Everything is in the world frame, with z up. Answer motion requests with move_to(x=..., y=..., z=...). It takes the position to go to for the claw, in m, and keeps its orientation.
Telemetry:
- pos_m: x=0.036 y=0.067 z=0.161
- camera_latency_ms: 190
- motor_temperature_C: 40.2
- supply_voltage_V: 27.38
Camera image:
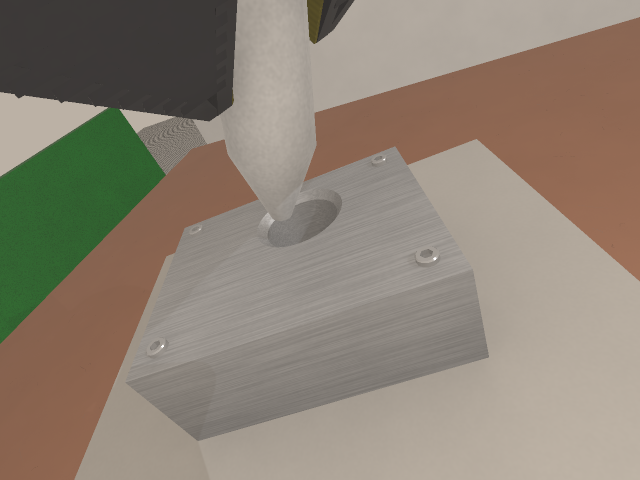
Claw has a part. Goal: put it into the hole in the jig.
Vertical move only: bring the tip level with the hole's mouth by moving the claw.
move_to(x=0.036, y=0.067, z=0.156)

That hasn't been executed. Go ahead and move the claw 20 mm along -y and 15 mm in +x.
move_to(x=0.051, y=0.047, z=0.161)
